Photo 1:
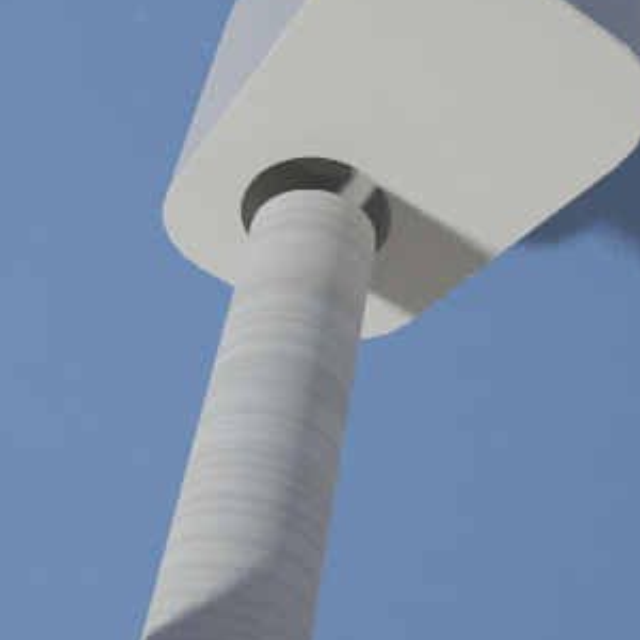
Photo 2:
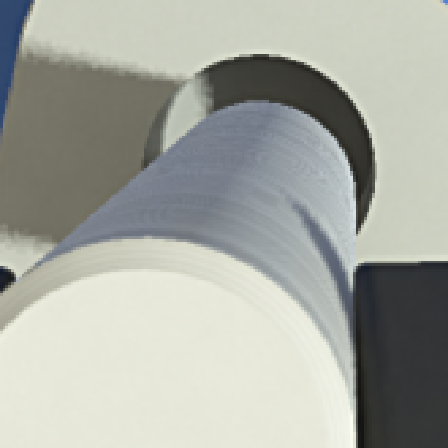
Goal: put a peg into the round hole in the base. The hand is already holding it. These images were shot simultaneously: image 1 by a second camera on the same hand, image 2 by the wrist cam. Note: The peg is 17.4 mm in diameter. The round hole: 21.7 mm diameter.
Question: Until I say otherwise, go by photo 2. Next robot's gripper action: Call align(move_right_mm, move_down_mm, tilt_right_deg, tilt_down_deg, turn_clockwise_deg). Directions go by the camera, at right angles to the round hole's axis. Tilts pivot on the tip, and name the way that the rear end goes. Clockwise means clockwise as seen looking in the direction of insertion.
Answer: align(-0.2, -1.8, 0, 0, 0)
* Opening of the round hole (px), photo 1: [314, 218]
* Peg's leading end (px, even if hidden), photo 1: [313, 232]
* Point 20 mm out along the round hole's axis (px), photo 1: [291, 322]
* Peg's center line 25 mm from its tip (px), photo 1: [283, 372]
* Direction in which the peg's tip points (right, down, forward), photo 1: [0.24, -0.83, 0.51]
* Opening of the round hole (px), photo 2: [259, 171]
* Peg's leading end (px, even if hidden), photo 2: [259, 196]
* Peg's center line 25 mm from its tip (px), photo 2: [243, 230]
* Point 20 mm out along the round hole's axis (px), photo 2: [248, 195]
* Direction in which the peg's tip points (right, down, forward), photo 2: [0.00, 0.01, 1.00]
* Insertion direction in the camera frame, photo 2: [-0.01, 0.00, 1.00]
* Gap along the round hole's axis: 5 mm
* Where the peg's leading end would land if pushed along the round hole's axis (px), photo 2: [261, 190]
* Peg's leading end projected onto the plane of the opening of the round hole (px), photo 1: [318, 209]
